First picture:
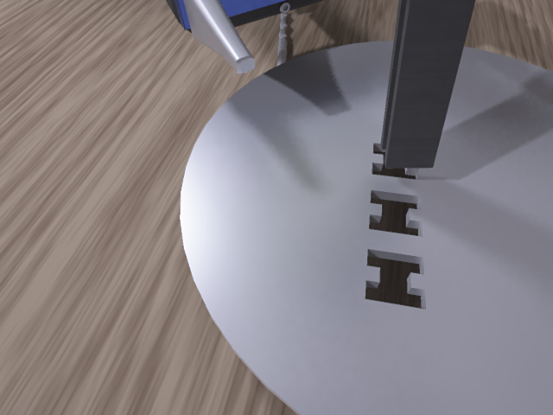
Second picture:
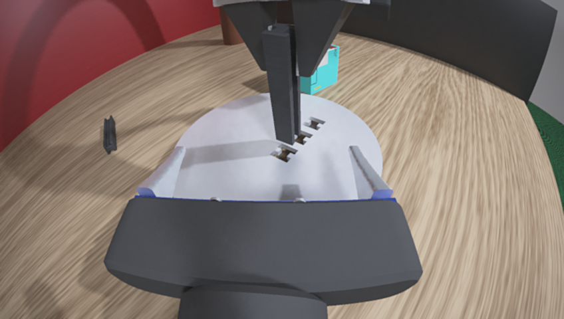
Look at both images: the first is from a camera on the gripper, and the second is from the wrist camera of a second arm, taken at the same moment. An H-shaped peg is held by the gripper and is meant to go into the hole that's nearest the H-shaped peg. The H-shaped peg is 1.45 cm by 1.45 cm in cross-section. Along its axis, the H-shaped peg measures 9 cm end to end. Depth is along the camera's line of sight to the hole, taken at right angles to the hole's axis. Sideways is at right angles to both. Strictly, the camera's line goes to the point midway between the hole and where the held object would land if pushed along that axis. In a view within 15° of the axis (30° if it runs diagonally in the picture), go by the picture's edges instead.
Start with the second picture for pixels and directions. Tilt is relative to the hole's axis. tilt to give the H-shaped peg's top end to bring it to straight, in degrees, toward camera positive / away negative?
-10.8°

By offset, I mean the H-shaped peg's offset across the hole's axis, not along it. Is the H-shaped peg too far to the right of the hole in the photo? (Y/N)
Y

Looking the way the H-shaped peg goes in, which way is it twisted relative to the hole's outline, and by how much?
Counterclockwise, 6.0°

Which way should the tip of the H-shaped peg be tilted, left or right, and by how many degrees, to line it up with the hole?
Left, 1.6 degrees

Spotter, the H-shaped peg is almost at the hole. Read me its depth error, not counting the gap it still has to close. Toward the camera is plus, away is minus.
-7.0 mm
